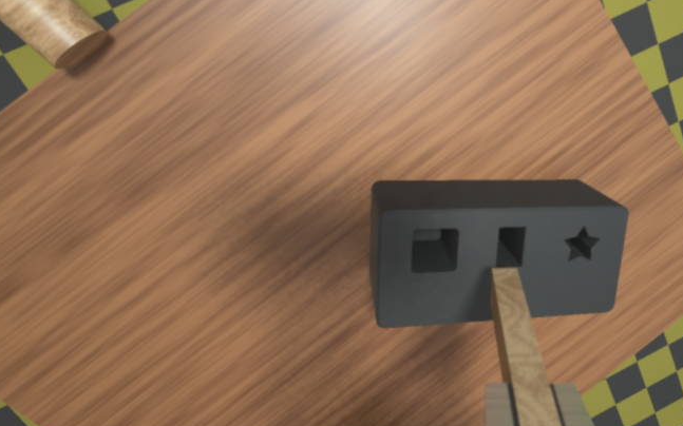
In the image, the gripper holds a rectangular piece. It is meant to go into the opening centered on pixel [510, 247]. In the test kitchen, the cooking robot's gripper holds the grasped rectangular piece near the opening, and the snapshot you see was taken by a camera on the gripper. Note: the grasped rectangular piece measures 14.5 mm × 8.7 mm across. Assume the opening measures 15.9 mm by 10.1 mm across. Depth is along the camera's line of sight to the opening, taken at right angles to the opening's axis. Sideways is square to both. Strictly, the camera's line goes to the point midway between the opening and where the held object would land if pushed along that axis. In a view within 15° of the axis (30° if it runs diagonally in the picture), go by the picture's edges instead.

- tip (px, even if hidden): (503, 285)
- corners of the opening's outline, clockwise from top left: (499, 227), (525, 227), (521, 267), (495, 268)
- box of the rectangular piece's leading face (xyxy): [493, 269, 514, 301]
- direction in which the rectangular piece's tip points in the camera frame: [0.00, -0.29, 0.96]
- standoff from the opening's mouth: 9.3 mm
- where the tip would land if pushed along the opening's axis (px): (495, 273)
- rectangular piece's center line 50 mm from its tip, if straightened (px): (567, 381)

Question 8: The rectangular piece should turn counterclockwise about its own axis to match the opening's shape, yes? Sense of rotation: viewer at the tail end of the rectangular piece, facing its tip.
no

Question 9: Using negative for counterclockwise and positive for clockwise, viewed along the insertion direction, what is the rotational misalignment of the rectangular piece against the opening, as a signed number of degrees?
-4°

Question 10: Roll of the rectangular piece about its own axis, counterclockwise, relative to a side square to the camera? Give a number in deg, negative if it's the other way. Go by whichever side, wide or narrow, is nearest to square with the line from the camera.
-13

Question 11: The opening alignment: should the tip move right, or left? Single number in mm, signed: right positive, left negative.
10.2

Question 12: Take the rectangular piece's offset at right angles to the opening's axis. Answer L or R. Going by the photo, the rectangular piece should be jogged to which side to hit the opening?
R

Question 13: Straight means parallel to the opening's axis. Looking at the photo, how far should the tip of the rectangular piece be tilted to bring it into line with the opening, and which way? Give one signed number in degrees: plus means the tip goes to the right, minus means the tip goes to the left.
-12°

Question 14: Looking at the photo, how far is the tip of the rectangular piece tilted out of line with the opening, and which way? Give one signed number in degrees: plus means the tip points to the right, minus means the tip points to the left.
12°

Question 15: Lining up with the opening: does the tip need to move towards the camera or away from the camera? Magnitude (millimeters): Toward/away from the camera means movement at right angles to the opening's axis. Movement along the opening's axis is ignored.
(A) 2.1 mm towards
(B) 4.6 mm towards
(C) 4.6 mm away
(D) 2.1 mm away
B
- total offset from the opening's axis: 11.2 mm
